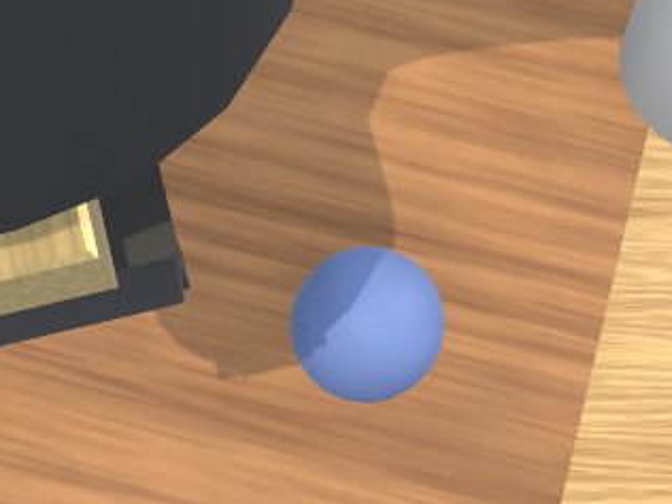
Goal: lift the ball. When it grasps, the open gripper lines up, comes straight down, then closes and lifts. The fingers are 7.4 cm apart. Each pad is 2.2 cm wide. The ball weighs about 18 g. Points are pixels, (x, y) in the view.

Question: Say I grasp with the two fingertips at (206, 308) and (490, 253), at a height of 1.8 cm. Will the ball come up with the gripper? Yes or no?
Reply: Yes
